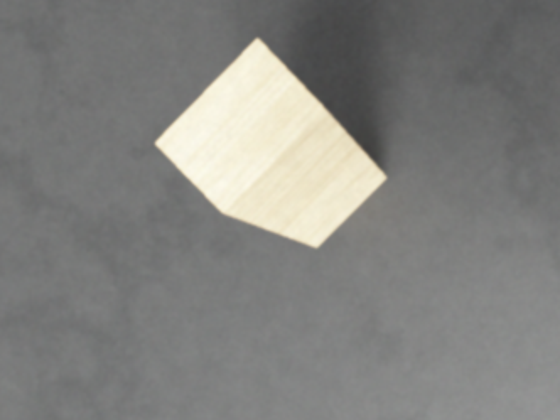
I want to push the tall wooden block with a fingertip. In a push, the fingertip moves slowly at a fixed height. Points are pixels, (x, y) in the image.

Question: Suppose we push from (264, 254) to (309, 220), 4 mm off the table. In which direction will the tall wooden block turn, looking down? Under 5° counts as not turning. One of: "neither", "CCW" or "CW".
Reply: CCW
